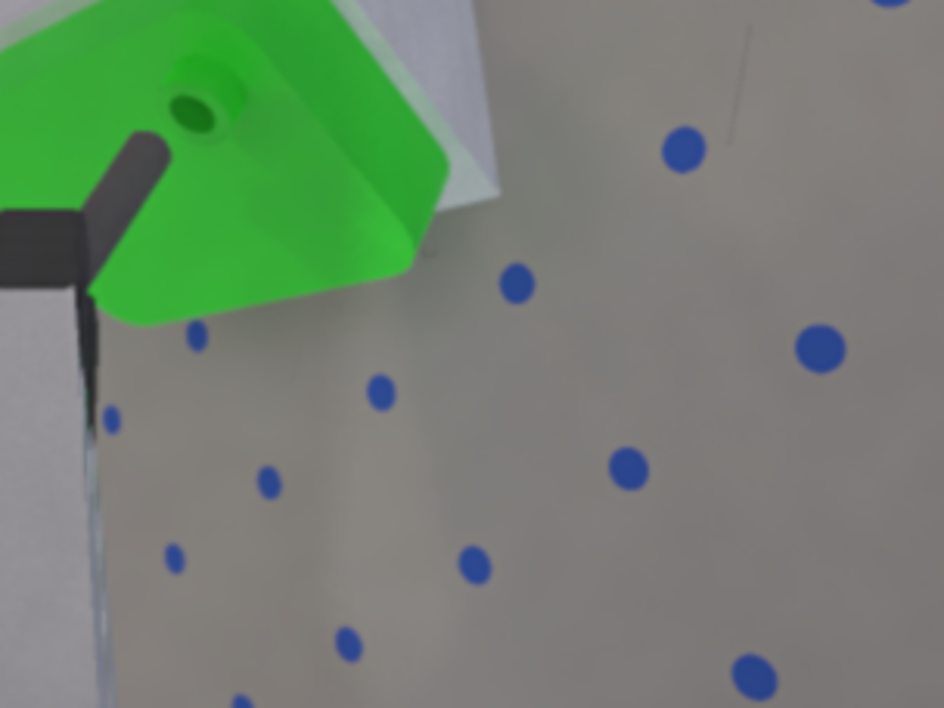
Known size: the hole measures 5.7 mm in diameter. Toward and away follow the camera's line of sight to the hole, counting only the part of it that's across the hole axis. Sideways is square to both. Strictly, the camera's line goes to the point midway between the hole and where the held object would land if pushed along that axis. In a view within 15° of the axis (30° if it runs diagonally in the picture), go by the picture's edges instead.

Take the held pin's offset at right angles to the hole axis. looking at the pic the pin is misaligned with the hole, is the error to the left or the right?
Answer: to the left
